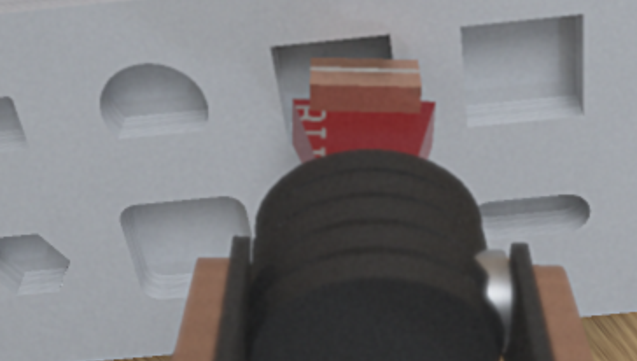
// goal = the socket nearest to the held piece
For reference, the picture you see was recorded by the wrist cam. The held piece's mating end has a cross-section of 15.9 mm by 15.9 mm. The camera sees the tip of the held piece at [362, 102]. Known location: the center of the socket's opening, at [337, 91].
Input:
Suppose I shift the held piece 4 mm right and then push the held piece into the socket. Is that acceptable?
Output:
Not yet. That move goes the wrong way. Tilt the held piece's tail end 4° away from the camera, pivoting on its tip. Twist it 9° counterclockwise, as seen from its tail end. Move the held piece 4 mm left. Then guide it straight in.
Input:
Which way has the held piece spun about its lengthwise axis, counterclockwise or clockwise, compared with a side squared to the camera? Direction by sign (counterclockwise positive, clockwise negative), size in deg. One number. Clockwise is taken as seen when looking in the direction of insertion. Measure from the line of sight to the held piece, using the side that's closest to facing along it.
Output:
-5
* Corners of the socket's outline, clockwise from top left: [269, 46], [390, 34], [401, 133], [288, 144]
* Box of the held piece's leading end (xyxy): [312, 57, 414, 145]
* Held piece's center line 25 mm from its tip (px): [367, 195]
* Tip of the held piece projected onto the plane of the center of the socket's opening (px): [362, 95]
